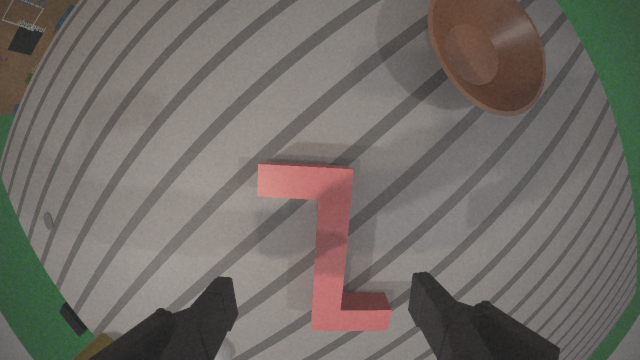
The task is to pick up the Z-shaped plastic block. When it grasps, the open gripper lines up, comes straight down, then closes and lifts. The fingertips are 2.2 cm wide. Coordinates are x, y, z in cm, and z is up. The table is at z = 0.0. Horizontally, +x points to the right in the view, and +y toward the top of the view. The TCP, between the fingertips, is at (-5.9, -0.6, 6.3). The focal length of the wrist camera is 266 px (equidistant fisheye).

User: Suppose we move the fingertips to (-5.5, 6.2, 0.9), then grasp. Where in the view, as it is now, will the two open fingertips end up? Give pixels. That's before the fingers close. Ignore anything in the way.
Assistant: (257, 165) and (398, 161)

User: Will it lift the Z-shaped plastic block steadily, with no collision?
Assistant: Yes.

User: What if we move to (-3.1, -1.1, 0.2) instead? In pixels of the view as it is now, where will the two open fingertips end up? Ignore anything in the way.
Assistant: (296, 261) and (419, 255)

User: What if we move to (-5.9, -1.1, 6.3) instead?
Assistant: (236, 304) and (408, 300)

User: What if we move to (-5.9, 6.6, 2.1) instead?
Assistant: (246, 160) and (397, 156)
